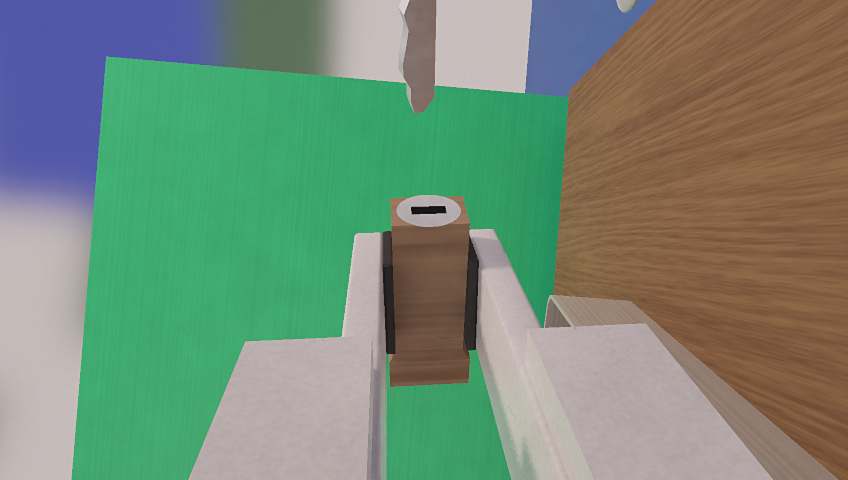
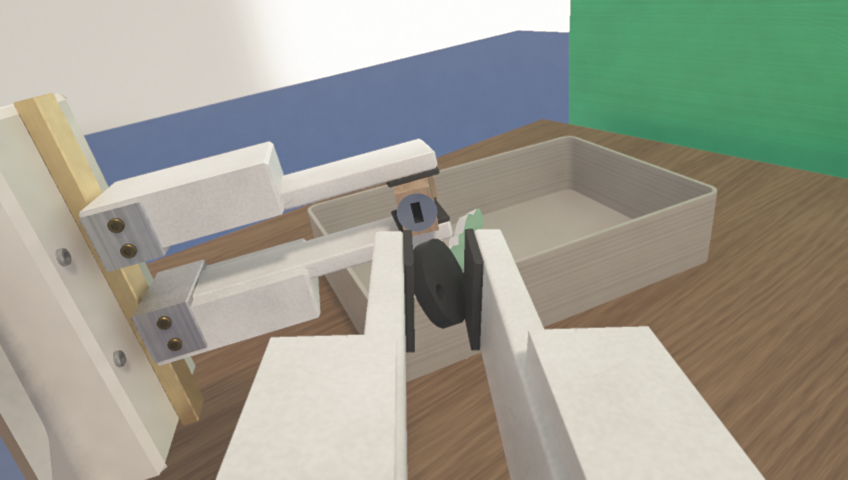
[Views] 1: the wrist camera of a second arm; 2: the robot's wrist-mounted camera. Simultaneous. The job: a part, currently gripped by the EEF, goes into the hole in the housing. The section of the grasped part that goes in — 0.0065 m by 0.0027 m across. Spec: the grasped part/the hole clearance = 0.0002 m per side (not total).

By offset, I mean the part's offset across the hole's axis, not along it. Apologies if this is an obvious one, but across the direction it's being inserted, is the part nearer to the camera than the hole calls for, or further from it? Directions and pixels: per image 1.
further
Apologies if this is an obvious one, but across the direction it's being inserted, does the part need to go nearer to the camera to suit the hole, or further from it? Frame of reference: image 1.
nearer
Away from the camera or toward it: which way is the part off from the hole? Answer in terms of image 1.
away
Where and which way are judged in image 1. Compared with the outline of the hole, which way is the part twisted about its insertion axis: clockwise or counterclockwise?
It's twisted counterclockwise.
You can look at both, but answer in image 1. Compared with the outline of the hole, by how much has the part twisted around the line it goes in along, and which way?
Anticlockwise, 17°.
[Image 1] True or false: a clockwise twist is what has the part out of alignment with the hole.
False
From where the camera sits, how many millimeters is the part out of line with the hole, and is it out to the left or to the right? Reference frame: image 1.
2.4 mm, to the left
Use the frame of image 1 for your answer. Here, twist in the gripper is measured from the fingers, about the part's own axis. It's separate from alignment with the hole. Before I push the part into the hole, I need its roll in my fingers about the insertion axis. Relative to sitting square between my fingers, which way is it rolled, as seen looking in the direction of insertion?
Counterclockwise
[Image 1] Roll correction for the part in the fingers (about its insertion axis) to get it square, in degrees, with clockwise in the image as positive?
30°
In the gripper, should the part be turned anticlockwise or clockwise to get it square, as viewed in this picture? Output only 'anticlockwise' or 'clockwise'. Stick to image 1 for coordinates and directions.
clockwise
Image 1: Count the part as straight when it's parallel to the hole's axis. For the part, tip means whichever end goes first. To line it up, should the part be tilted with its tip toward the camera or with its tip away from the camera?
Tilt it 19° with its tip toward the camera.
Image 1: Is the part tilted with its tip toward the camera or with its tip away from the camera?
It's tilted 19° with its tip away from the camera.
